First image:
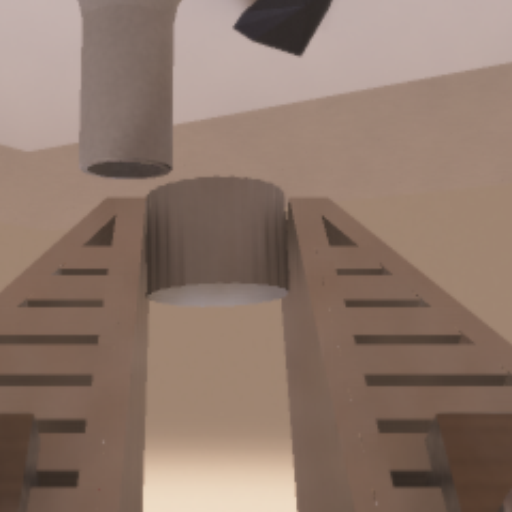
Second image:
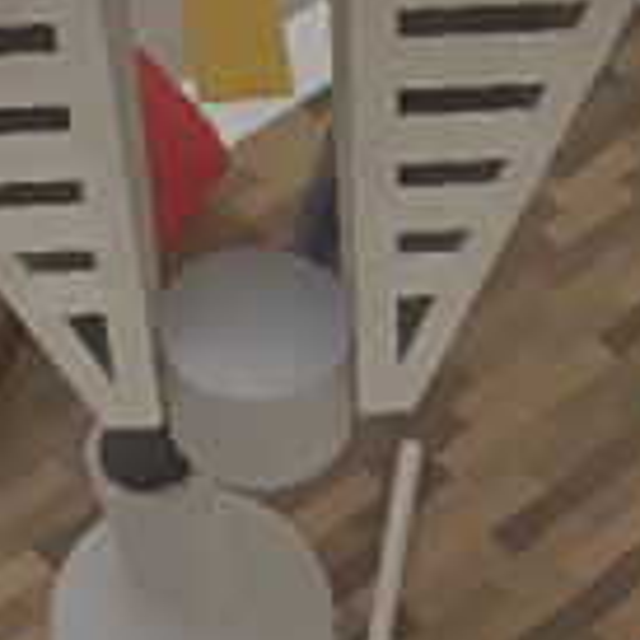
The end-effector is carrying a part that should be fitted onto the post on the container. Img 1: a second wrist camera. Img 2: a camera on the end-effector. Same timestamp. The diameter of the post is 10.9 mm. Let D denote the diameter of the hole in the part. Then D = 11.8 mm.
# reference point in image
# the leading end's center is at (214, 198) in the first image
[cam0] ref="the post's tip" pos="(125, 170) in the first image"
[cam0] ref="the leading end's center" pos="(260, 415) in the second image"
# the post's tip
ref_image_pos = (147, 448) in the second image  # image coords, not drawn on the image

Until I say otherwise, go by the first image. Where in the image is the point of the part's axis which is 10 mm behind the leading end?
(217, 283)

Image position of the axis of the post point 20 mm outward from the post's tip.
(122, 343)

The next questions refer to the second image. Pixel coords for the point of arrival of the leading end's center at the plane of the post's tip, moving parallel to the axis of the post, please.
(262, 436)

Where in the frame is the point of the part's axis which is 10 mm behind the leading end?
(255, 333)

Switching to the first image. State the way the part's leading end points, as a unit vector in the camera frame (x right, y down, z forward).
[-0.02, -0.97, 0.24]

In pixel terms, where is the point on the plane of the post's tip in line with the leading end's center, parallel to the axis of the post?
(214, 169)

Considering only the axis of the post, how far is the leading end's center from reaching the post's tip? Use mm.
3.3 mm

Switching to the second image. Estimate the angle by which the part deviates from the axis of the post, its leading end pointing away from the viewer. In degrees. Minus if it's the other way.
-6

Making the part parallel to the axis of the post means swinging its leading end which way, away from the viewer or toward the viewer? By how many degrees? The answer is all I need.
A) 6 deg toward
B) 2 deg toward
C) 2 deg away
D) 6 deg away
D

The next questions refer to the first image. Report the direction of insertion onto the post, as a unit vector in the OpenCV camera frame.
[0.01, -0.99, 0.13]

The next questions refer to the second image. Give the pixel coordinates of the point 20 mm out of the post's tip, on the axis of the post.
(108, 303)

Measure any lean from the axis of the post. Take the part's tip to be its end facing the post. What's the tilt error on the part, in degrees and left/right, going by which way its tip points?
2° left

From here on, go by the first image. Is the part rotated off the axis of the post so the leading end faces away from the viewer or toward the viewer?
away

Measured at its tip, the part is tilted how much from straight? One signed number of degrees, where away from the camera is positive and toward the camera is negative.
+6°
